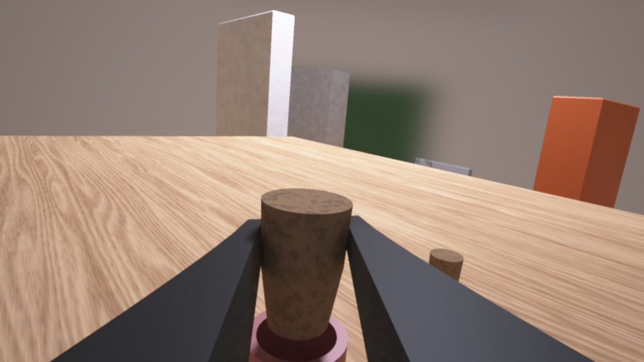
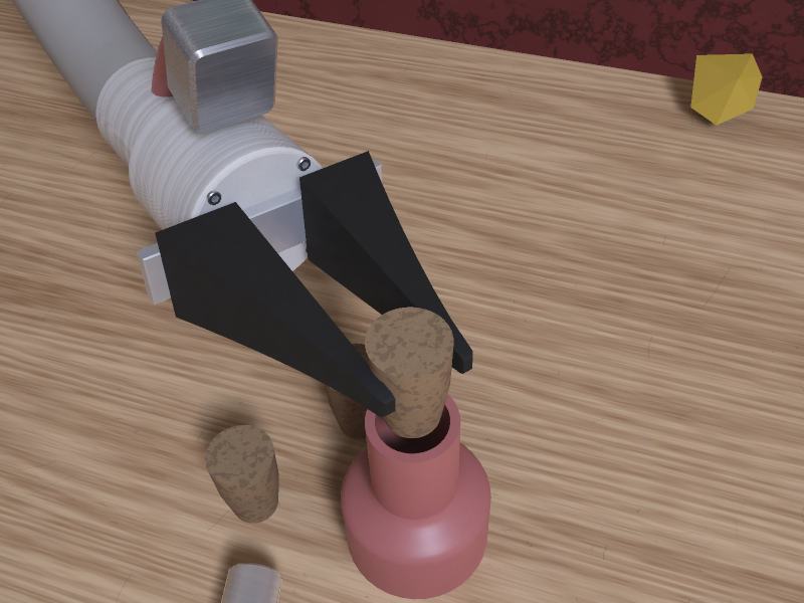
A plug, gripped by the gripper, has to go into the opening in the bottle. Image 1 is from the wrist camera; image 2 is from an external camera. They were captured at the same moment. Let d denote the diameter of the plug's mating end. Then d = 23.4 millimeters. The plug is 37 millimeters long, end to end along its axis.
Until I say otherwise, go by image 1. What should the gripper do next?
It's lined up and straight, so slide it straight in.
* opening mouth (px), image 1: (296, 333)
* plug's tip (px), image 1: (297, 320)
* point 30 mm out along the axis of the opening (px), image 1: (304, 237)
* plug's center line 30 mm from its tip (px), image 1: (305, 223)
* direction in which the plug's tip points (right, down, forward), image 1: [-0.08, 0.97, 0.21]
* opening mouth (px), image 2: (412, 420)
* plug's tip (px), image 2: (412, 413)
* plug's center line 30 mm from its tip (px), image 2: (409, 355)
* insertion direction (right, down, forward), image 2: [0.03, 0.65, 0.76]
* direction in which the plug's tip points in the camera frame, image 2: [0.03, 0.65, 0.76]
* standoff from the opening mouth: 4.2 mm
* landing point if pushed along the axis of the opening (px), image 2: (412, 420)
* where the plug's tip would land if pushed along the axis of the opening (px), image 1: (296, 333)
